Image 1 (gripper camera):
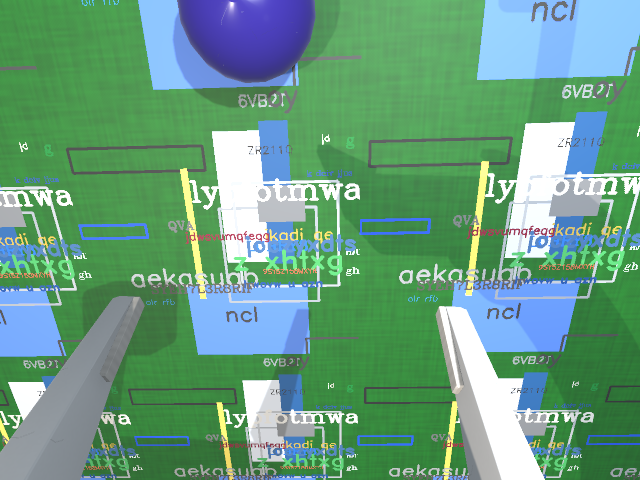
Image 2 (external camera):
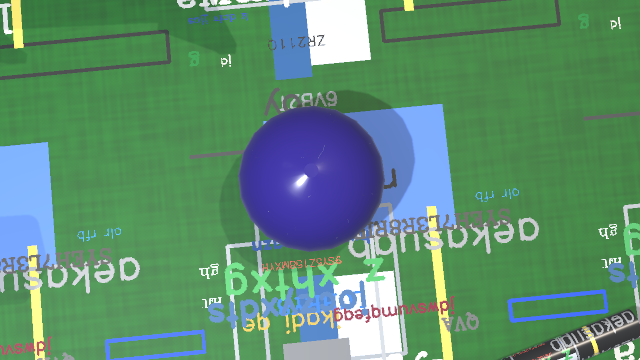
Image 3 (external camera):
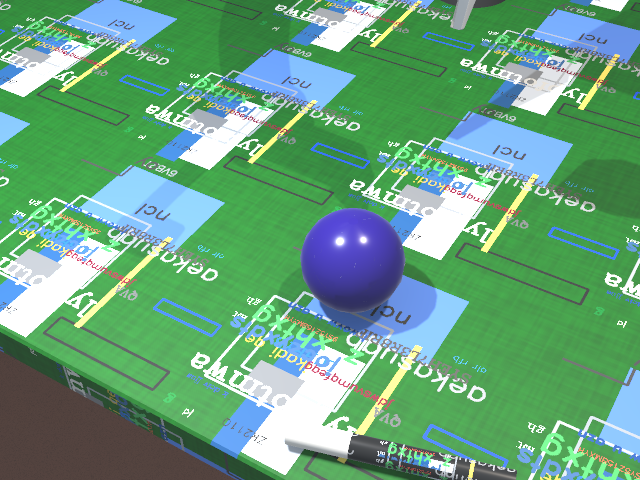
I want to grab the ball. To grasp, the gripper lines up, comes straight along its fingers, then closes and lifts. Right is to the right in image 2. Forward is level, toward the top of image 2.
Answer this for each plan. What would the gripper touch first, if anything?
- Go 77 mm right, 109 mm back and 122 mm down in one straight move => The ball
